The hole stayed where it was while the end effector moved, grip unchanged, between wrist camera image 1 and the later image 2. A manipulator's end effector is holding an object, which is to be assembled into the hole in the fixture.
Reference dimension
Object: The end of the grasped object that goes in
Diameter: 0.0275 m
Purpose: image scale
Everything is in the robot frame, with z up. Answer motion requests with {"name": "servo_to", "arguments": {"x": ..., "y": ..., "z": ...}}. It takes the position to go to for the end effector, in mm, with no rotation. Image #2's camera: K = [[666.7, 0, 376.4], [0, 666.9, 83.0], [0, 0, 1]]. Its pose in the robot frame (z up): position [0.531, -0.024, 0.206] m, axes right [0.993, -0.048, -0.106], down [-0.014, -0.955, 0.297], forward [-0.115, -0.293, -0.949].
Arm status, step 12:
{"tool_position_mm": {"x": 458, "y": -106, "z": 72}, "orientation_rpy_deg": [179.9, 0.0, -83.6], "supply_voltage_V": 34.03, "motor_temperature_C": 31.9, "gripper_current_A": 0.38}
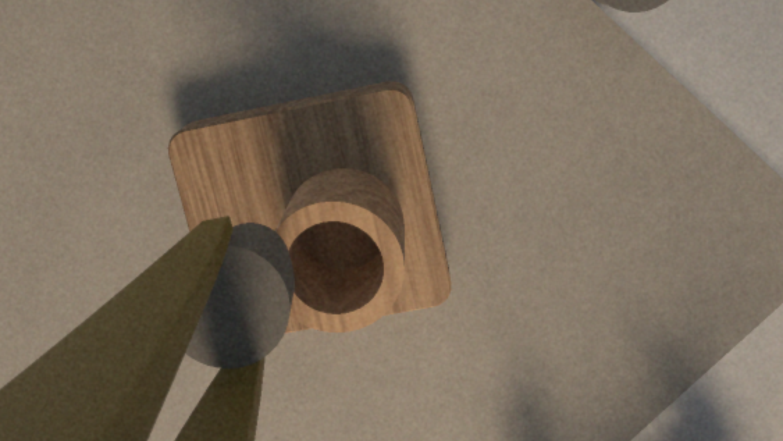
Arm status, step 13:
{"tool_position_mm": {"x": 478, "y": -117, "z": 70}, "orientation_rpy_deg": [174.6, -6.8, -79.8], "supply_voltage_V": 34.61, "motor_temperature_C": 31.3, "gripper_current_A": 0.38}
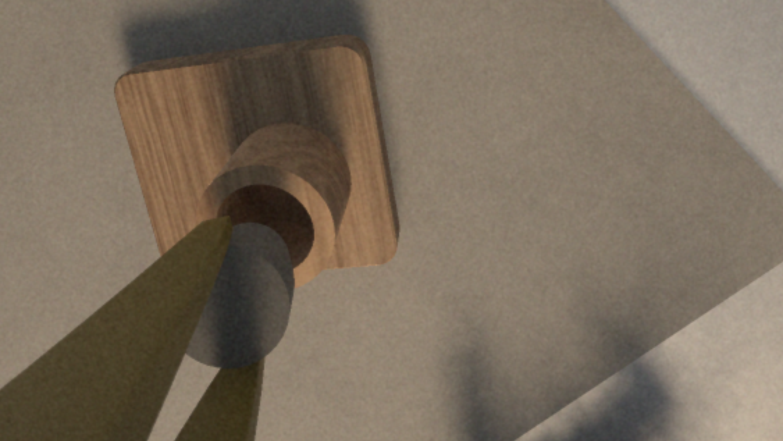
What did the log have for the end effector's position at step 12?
{"x": 458, "y": -106, "z": 72}
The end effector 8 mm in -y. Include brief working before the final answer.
Now at {"x": 478, "y": -117, "z": 70}
Move by {"x": 0, "y": -8, "z": 0}
x: 478 + 0 = 478
y: -117 - 8 = -125
z: 70 + 0 = 70
Answer: {"name": "servo_to", "arguments": {"x": 478, "y": -125, "z": 70}}
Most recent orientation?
[174.6, -6.8, -79.8]
